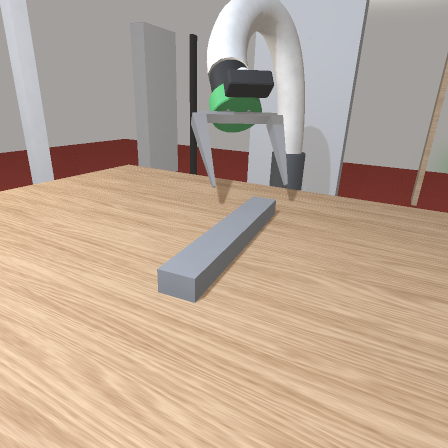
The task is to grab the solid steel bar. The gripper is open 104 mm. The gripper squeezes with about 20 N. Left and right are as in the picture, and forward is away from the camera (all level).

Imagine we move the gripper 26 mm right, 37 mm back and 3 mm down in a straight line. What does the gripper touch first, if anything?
Nothing
